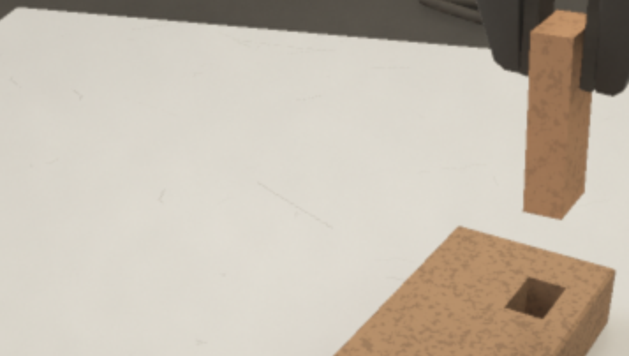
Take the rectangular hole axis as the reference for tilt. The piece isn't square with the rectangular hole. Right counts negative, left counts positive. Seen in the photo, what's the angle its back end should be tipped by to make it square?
-3°
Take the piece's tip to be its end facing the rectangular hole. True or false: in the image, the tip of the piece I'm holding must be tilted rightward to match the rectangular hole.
False
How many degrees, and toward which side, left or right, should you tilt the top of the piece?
3 degrees, right
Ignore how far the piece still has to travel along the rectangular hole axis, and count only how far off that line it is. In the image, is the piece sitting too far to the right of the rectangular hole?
Yes
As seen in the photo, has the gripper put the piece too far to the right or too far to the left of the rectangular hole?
It has put it too far to the right.
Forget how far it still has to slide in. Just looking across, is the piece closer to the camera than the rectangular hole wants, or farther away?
closer
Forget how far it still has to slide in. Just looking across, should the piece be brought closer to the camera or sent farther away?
farther away
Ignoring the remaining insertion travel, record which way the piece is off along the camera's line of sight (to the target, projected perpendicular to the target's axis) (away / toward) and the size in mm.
Toward, 1.6 mm
